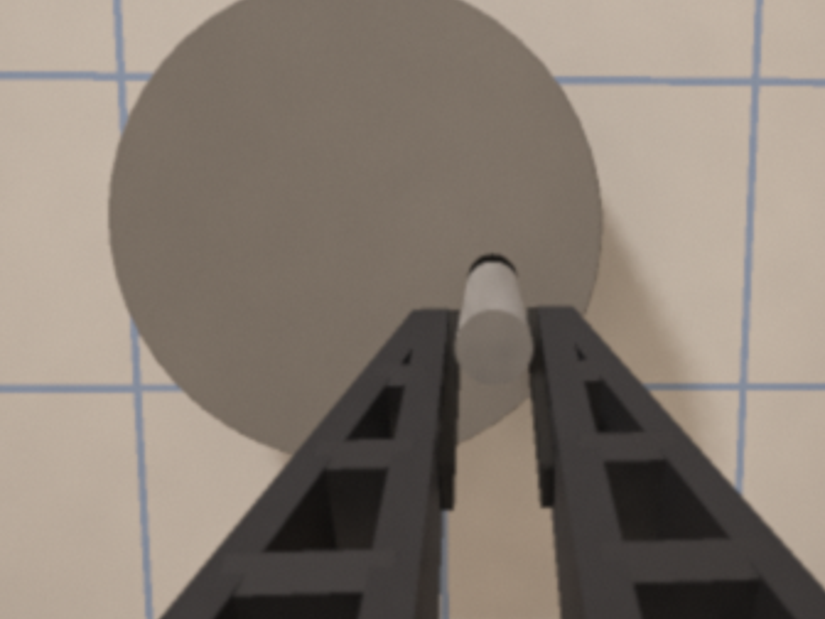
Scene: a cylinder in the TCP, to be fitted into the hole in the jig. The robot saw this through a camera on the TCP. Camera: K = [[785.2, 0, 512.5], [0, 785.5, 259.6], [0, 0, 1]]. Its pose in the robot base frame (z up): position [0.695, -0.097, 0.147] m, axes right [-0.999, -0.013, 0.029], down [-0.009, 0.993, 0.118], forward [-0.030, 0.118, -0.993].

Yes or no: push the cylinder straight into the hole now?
Yes. It's lined up and straight, so push it straight in.

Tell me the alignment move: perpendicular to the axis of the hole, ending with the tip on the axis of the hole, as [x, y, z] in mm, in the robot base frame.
[0.0, 0.0, 0.0]

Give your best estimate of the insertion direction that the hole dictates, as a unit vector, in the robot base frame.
[0.00, 0.00, -1.00]
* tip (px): (492, 288)
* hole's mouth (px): (492, 278)
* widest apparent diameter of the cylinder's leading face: 52 px
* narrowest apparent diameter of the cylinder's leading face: 51 px
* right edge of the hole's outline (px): (517, 277)
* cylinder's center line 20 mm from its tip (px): (493, 314)
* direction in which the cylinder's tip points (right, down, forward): [-0.03, -0.12, 0.99]
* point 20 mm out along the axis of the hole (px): (492, 299)

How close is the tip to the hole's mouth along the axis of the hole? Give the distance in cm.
Hard to tell when looking along the axis: probably 0.30 to 1.60 cm. A look from the side would settle it.
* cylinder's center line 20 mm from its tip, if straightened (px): (493, 314)
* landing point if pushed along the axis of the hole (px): (492, 278)
